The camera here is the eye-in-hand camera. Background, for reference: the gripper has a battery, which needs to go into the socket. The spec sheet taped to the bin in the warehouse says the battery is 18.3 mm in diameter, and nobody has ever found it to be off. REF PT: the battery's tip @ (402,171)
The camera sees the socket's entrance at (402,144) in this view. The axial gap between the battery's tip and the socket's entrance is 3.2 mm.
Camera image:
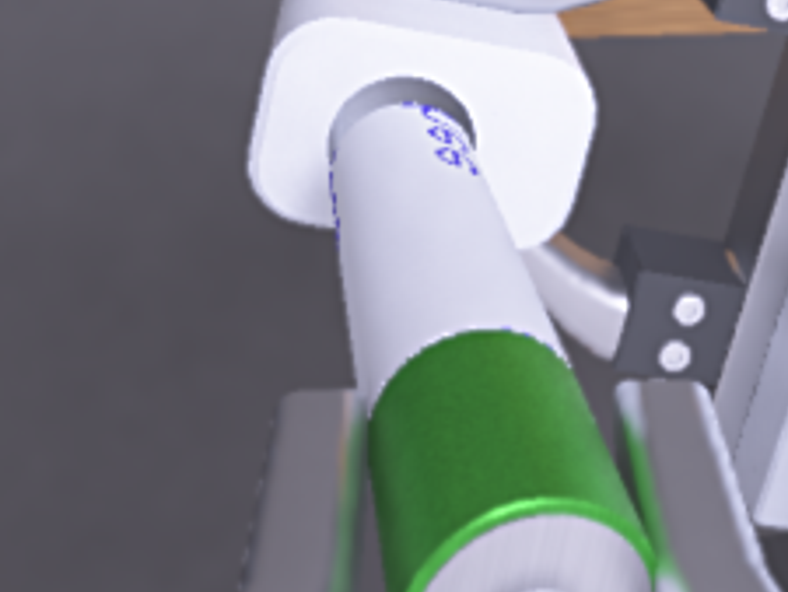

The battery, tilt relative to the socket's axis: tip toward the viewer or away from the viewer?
Away

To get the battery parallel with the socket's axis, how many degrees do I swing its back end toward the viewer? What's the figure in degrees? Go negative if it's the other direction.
-2.6

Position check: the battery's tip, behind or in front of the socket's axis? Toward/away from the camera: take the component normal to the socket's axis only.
Behind

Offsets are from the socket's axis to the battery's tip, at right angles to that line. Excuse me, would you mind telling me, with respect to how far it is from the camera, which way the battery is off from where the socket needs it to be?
Too far from the camera

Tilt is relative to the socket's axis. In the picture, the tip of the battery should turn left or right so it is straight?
right

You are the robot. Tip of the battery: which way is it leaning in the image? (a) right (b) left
b

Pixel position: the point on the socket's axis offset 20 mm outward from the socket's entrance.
(407,233)

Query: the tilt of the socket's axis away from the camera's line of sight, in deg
28.1

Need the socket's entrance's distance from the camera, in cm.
14.0 cm

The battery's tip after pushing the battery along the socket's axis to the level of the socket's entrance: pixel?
(401,158)
